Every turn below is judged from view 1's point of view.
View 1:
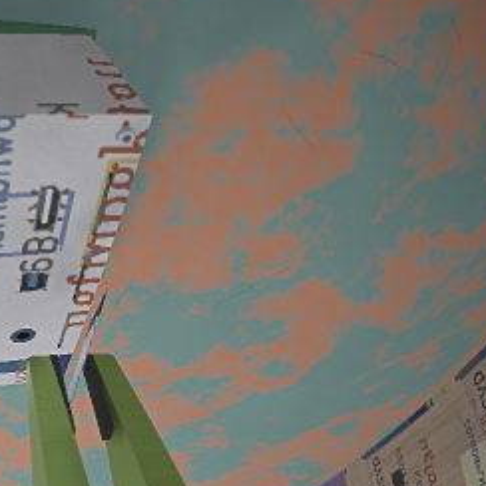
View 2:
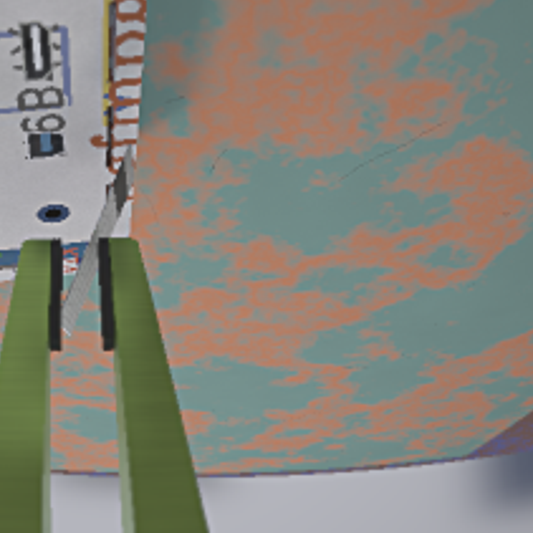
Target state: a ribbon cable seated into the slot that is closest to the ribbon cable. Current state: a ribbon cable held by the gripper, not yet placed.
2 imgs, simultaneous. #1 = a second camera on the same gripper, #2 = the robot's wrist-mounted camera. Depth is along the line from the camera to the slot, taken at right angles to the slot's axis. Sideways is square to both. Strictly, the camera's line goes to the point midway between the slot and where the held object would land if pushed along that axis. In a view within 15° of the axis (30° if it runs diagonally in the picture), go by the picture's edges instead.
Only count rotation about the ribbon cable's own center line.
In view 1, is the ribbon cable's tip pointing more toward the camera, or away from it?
Away
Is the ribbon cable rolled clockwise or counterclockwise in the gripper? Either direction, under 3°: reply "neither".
Counterclockwise
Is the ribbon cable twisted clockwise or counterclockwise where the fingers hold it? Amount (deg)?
Counterclockwise, 7°
